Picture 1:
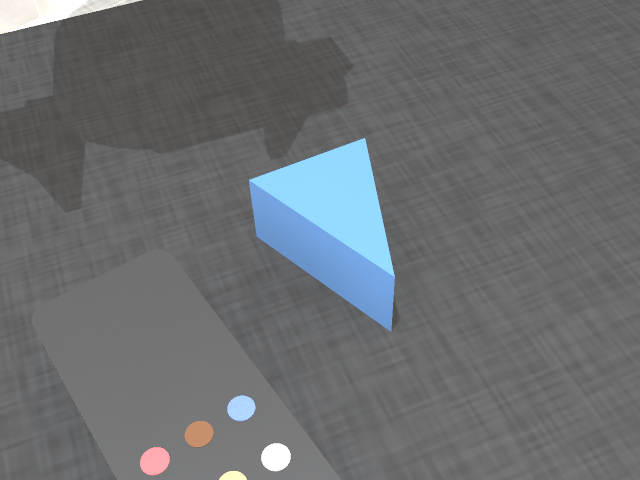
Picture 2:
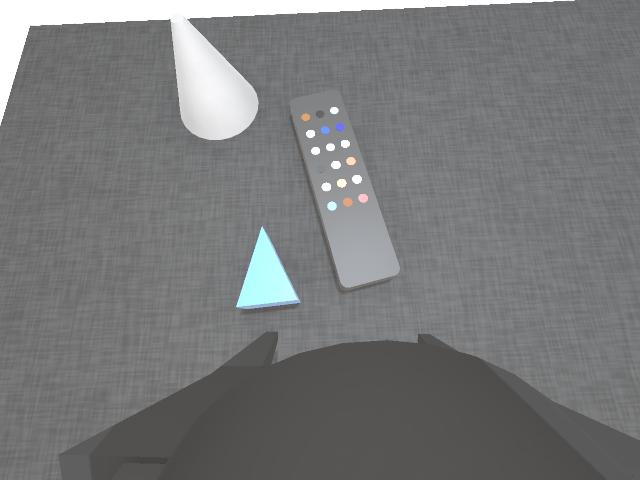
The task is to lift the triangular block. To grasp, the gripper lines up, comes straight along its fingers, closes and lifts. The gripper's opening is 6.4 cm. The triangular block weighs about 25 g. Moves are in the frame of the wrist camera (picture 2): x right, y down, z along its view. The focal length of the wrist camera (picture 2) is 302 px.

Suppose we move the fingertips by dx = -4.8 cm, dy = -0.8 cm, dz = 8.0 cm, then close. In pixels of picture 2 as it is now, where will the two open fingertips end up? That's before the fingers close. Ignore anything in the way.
(226, 289) and (314, 290)

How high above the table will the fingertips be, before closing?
0.6 cm

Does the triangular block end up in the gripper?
Yes
